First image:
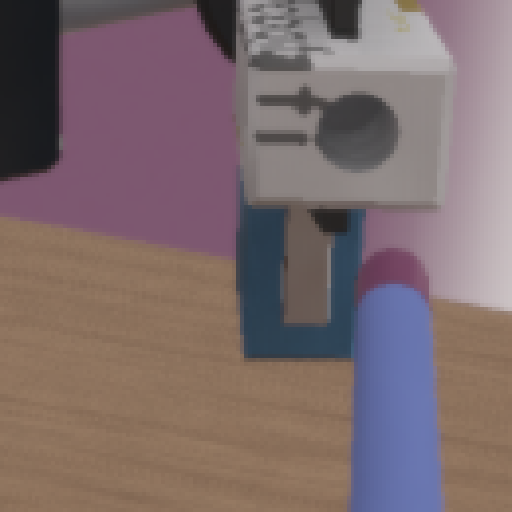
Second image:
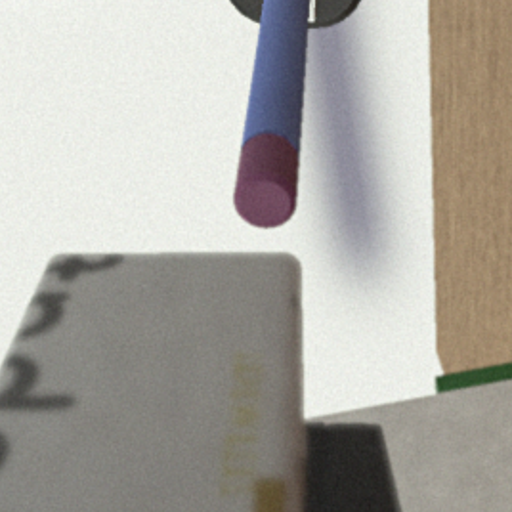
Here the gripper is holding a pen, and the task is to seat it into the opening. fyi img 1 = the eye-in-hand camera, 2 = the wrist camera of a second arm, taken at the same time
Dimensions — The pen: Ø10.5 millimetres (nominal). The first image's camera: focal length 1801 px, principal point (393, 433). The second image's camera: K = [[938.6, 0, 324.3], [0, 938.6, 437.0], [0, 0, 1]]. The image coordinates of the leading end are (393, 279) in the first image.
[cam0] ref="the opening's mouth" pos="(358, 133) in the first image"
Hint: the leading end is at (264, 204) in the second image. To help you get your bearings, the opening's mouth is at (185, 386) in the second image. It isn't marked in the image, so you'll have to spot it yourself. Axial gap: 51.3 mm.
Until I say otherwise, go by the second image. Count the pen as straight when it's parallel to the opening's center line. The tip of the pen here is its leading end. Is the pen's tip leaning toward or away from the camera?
It's leaning away from the camera.
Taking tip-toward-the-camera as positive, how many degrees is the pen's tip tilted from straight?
-6 degrees
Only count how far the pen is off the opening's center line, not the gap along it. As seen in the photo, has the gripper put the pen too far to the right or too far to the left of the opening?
It has put it too far to the right.
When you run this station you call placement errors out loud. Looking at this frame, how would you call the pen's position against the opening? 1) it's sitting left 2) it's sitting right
2
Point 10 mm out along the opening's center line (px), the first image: (363, 149)
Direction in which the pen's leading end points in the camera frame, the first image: [-0.01, -0.44, 0.90]
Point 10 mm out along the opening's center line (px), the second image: (193, 340)
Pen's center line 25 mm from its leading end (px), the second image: (272, 131)
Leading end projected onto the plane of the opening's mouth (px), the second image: (248, 389)
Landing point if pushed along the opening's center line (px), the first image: (358, 175)
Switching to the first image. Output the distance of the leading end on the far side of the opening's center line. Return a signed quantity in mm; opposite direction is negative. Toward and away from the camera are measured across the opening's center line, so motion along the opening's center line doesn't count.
7.1
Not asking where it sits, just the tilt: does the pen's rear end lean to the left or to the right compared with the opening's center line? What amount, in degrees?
6° left
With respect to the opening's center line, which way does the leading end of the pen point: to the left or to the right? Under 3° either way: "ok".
Right
